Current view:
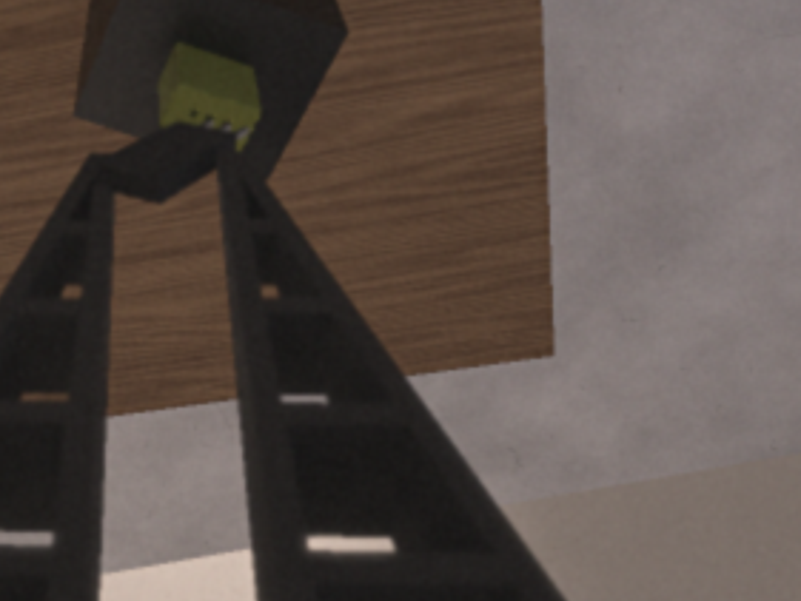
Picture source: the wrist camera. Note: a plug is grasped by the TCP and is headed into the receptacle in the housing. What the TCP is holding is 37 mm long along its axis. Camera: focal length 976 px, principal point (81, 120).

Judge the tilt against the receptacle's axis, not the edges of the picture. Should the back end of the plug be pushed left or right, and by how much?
Right, 26°
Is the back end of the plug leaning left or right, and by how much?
Left, 26°
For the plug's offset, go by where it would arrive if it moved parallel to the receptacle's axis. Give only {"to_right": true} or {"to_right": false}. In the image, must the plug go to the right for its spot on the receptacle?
{"to_right": false}
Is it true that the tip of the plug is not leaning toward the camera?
Yes
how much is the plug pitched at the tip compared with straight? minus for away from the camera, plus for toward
-19°
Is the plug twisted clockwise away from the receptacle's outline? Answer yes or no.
No
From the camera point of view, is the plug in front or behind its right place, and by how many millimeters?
In front, 5.6 mm
